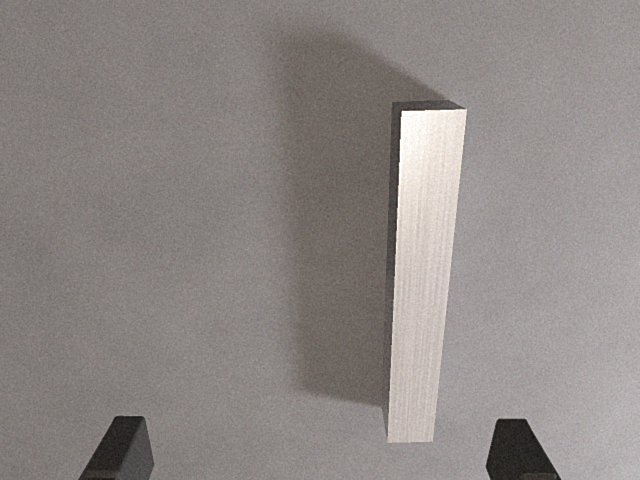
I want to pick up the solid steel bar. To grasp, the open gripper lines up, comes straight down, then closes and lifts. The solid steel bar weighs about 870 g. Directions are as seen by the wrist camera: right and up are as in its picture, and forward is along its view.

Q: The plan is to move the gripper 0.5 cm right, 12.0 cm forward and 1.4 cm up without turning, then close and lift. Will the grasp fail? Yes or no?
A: Yes

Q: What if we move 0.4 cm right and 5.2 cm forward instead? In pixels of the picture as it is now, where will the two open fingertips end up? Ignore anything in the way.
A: [215, 376] and [446, 378]

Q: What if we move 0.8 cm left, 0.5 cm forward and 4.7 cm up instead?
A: [125, 247] and [450, 250]

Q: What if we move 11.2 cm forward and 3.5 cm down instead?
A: [236, 410] and [404, 411]

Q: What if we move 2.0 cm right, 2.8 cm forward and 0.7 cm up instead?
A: [249, 379] and [520, 381]

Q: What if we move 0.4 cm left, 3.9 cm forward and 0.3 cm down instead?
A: [182, 397] and [433, 399]

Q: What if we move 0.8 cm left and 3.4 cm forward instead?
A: [164, 393] and [423, 394]
